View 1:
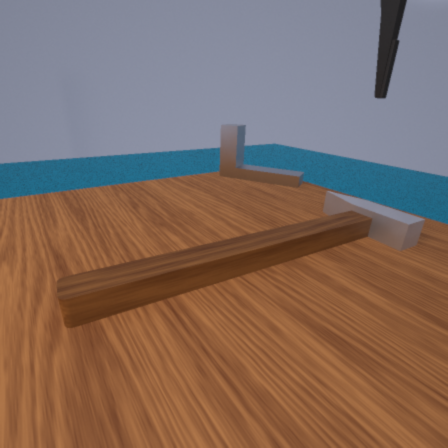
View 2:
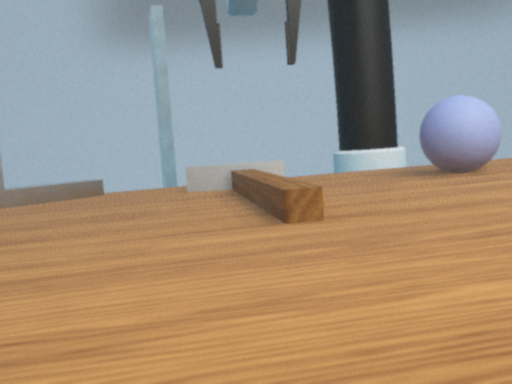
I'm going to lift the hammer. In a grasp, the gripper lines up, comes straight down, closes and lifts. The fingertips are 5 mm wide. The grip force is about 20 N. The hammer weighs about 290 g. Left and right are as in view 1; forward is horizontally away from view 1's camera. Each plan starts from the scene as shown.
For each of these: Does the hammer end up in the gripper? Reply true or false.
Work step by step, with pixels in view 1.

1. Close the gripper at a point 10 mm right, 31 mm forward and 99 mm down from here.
Open fingertips: (351, 209) and (411, 231)
Their height above the table: 5 mm
Way in: clear.
Between the pads: nothing. They close 8 mm to the side of it.
Answer: false

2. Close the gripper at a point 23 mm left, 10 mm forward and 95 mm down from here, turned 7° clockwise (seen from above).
Open fingertips: (329, 211) and (382, 237)
Their height above the table: 9 mm
Way in: clear.
The fingers overlap it by 8 mm from their tips.
Width at the pads: 19 mm
Once gripped, the pads press on it about 5° from head-on.
Weight: about 290 g
Center of mass: (357, 223), 2 mm horizontally from the middle of where it's gripped
The pads can hold that.
Answer: true

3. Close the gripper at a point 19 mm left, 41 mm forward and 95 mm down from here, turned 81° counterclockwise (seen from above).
Open fingertips: (317, 213) and (366, 206)
Their height above the table: 9 mm
Way in: clear.
The fingers overlap it by 13 mm from their tips.
Width at the pads: 13 mm
Once gripped, the pads press on it about 15° from head-on.
Weight: about 290 g
Center of mass: (357, 223), 34 mm horizontally from the middle of where it's gripped
The pads can hold that.
Answer: true

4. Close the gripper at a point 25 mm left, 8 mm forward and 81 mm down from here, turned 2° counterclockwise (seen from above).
Open fingertips: (326, 198) and (390, 221)
Their height above the table: 23 mm
Way in: clear.
Between the pads: nothing. They close 6 mm short of it.
Answer: false

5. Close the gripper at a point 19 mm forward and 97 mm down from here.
Open fingertips: (346, 211) and (407, 234)
Their height above the table: 7 mm
Way in: a finger hits the hammer at (347, 196).
Answer: false
